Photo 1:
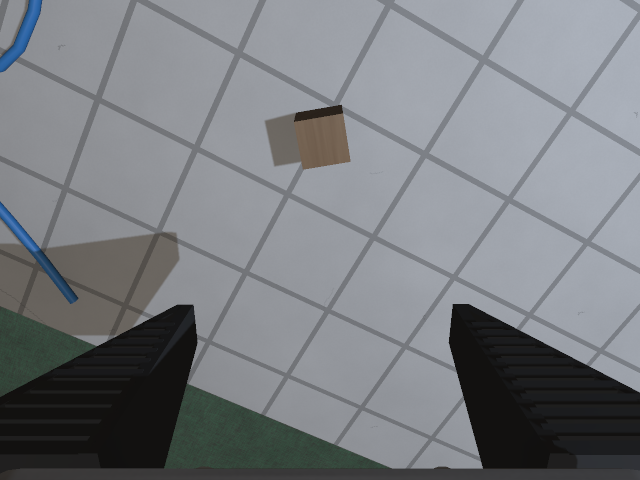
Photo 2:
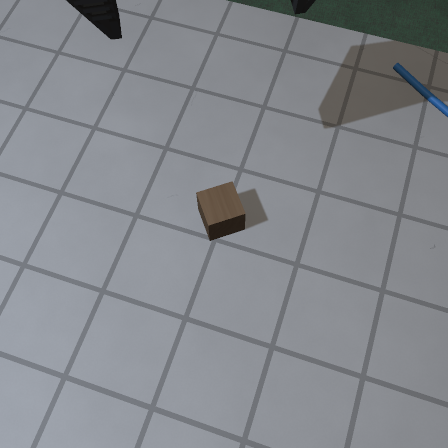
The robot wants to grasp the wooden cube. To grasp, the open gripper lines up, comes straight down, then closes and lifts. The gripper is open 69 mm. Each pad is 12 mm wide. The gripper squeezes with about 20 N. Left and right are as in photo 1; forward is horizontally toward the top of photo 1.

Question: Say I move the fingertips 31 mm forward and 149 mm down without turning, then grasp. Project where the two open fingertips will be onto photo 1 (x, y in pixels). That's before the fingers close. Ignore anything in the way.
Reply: (254, 108) and (393, 108)

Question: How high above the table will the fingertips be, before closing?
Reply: 5 mm

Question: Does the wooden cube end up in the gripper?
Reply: Yes.
